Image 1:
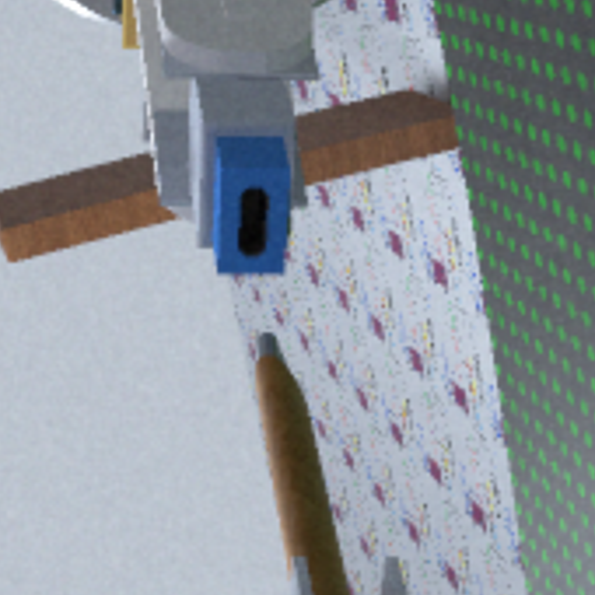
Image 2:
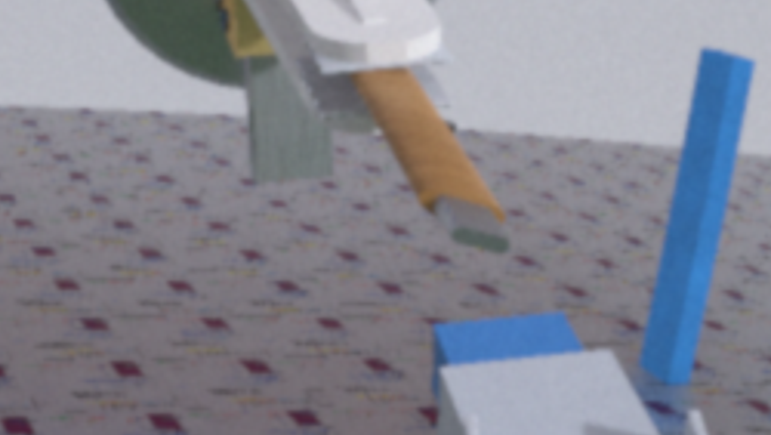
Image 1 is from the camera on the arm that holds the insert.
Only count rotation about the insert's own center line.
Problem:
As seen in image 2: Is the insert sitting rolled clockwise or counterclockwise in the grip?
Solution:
clockwise
